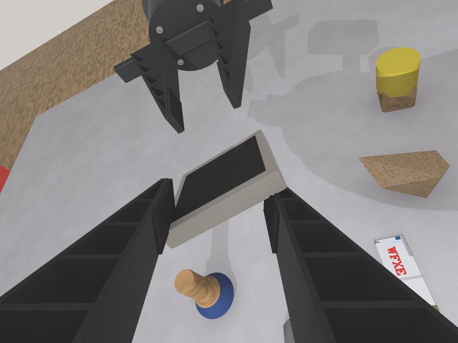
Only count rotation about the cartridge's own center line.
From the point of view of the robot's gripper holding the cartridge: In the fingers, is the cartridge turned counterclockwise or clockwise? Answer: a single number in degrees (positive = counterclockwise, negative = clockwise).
31

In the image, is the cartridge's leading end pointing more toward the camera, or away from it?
Away

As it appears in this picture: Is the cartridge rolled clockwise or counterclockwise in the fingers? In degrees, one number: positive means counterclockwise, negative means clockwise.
31

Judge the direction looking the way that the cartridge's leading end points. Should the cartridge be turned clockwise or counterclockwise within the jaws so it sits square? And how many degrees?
Clockwise, 31 deg

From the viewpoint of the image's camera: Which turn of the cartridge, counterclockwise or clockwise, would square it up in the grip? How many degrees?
Clockwise, 31 deg
